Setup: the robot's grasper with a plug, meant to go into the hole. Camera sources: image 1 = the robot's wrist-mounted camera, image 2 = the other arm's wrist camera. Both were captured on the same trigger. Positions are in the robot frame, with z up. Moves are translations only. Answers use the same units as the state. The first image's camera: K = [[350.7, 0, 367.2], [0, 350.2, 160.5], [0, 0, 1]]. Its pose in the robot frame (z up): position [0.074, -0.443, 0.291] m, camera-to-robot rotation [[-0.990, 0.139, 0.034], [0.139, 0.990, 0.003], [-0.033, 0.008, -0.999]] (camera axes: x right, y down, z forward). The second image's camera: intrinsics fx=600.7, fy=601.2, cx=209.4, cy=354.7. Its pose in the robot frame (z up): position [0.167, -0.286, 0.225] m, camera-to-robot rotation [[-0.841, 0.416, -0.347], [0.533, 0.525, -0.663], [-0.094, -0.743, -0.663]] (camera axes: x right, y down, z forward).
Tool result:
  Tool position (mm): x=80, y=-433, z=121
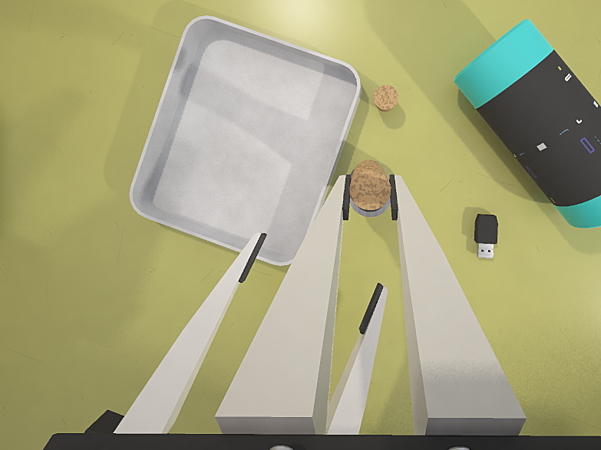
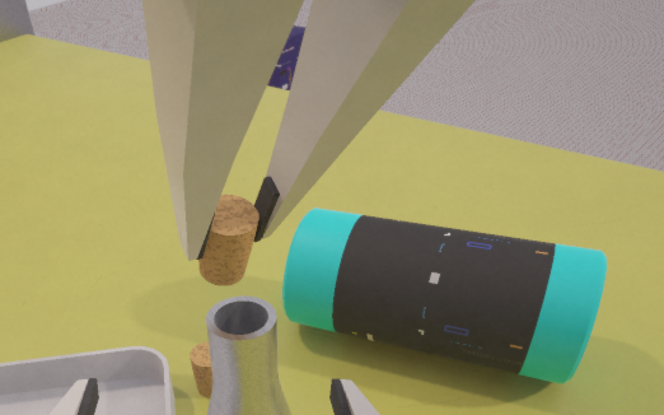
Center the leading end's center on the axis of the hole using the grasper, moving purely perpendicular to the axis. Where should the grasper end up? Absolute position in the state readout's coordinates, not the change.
x=81, y=-421, z=121
